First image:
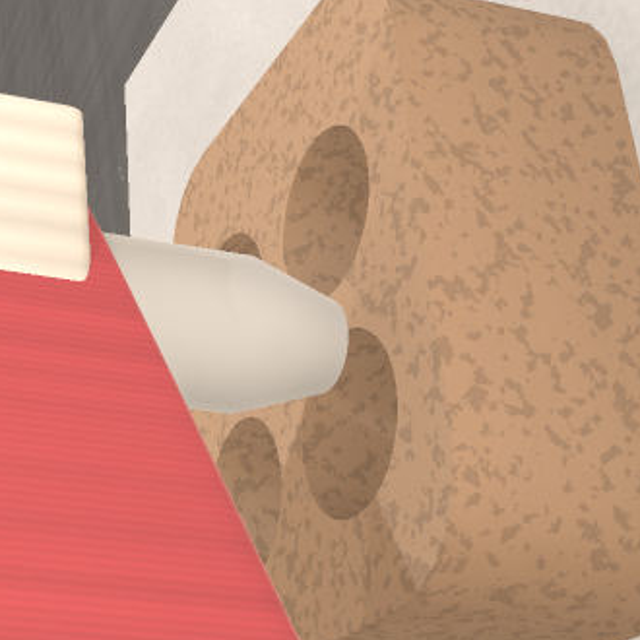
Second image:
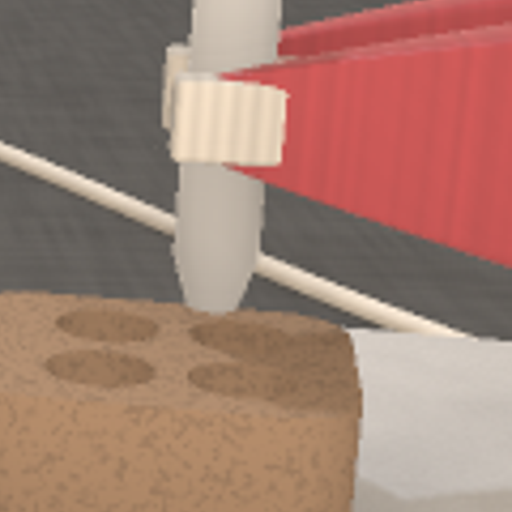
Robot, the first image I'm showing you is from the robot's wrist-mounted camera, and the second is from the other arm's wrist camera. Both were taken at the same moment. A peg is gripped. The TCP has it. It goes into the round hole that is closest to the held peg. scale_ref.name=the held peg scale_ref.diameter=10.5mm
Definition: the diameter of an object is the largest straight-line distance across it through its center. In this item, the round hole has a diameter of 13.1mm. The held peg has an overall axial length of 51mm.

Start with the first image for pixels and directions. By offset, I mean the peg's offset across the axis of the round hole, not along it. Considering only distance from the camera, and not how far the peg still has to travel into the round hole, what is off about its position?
It is too close to the camera
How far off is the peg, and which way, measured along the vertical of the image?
4.9 mm toward the top
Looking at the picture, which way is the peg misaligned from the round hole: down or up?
Up
